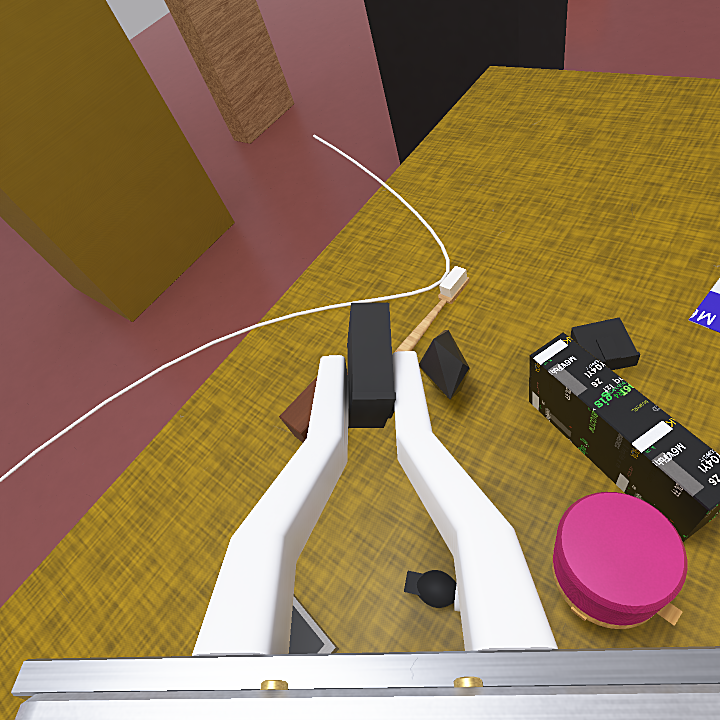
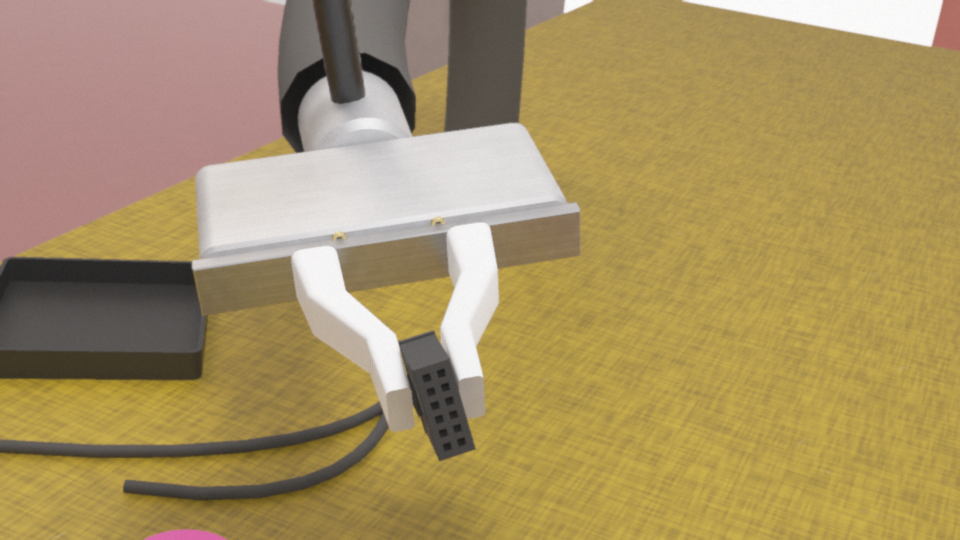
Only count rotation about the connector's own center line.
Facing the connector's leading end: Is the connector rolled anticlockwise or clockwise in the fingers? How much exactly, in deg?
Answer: Anticlockwise, 8°
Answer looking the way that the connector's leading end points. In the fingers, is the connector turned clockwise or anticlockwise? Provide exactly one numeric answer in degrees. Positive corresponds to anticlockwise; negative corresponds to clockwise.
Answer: -8
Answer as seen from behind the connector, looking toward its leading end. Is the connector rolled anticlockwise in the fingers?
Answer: No
